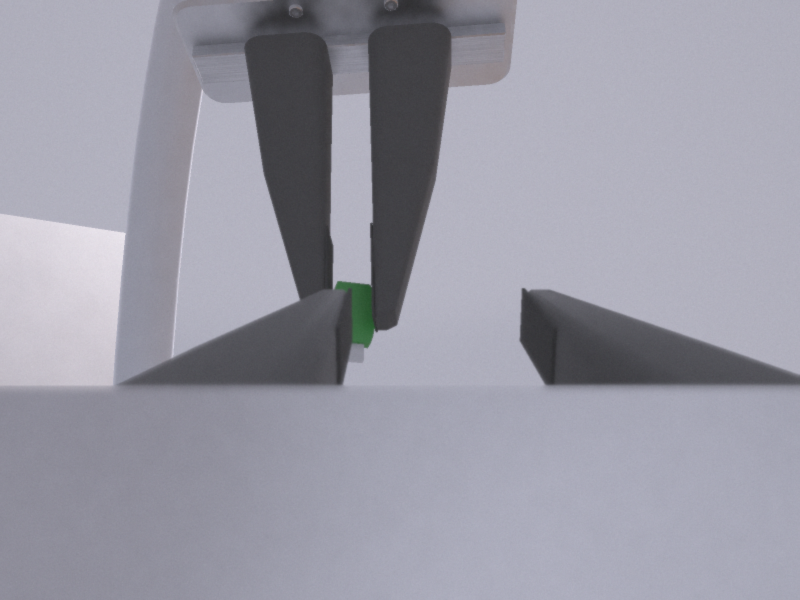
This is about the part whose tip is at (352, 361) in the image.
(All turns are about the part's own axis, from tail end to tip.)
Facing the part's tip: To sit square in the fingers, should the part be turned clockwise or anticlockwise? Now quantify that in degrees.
Anticlockwise, 19 degrees

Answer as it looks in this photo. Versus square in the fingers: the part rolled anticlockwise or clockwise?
Clockwise

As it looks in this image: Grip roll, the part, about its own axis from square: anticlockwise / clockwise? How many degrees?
Clockwise, 19 degrees
